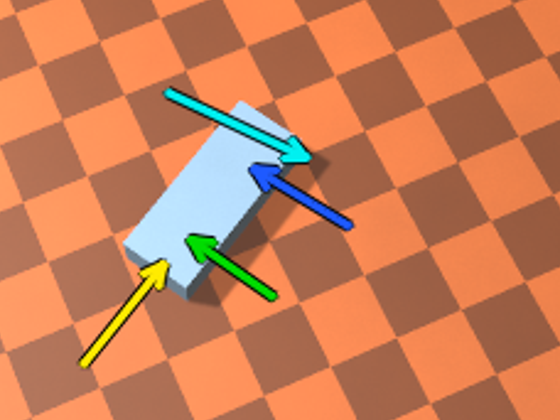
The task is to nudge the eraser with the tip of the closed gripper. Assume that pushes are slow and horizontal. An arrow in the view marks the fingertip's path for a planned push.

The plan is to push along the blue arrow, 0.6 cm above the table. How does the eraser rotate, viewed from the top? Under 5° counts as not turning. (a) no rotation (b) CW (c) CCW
c
